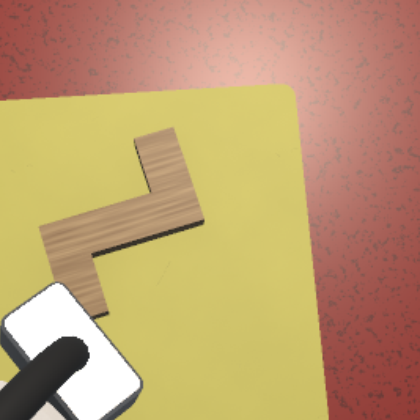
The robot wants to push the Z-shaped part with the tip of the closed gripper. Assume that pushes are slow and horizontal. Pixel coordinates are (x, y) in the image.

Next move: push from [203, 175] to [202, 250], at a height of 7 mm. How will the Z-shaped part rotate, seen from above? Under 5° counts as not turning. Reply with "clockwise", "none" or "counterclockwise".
clockwise
